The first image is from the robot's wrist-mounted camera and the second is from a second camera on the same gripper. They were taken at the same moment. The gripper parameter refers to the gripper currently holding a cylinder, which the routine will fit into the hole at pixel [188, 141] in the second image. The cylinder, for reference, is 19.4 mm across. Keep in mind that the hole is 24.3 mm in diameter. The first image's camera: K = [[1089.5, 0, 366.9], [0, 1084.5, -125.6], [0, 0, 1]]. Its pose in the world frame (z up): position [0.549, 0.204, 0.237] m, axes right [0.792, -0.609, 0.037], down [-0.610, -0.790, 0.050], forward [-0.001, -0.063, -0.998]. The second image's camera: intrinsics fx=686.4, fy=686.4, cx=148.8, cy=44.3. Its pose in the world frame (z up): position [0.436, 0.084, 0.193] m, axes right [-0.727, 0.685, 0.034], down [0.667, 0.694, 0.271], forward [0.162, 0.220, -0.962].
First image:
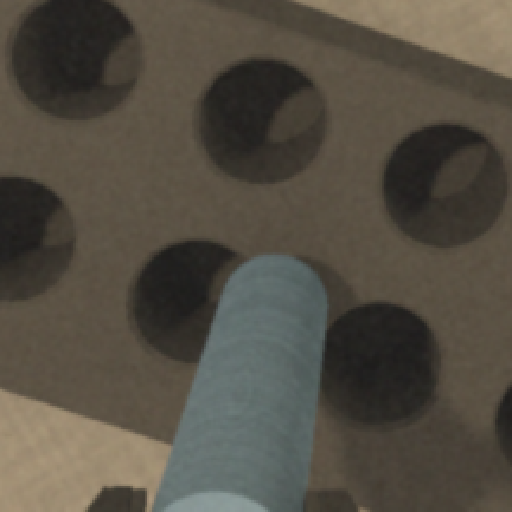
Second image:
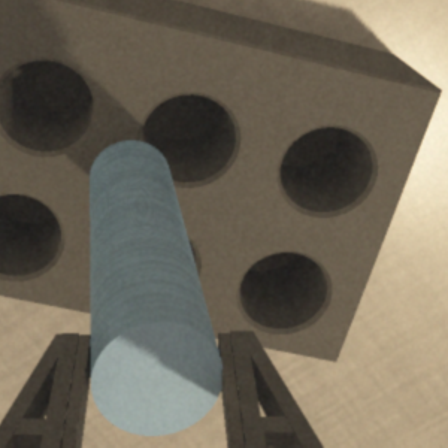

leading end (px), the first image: (274,305)
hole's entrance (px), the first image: (195,304)
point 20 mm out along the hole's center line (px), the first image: (181,356)
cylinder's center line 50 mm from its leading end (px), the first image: (237,475)
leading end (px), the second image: (130,177)
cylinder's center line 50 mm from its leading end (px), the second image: (147,304)
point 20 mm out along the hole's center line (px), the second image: (196,177)
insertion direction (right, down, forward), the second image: [-0.03, -0.27, 0.96]
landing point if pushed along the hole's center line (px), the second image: (129,161)
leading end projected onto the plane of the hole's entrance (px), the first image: (277,283)
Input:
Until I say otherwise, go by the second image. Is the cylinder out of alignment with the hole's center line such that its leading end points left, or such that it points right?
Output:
left
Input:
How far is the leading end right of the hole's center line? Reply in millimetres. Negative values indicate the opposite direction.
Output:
-15.5
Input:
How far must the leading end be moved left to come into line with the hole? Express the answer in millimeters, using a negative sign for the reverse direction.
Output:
-15.5
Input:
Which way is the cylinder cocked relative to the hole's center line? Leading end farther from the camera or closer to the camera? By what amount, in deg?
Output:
farther, 1°
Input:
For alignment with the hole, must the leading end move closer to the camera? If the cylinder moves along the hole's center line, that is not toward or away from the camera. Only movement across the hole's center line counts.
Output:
yes
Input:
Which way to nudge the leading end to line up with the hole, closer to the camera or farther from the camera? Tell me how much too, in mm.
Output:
closer, 3.7 mm
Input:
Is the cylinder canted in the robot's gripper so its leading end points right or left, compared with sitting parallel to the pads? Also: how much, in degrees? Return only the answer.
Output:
left, 6°
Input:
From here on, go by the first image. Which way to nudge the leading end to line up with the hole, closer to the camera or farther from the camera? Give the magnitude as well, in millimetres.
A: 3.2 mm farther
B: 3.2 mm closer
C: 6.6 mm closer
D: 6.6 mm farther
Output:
D
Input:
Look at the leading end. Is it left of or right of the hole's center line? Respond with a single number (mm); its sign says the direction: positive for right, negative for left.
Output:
14.5
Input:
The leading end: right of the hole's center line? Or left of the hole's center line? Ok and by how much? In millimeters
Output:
right, 14.5 mm
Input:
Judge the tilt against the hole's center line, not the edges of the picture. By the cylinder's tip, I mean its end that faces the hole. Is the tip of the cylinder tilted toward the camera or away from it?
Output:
toward
